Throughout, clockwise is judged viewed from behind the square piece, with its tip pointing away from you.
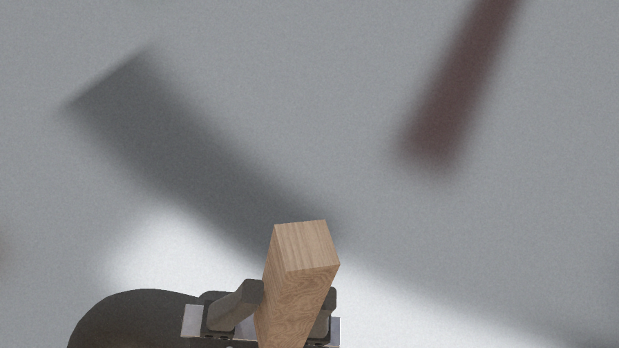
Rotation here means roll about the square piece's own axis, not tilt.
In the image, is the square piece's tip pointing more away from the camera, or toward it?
Toward
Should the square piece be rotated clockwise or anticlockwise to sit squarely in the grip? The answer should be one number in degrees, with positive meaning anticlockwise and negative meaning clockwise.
14.1
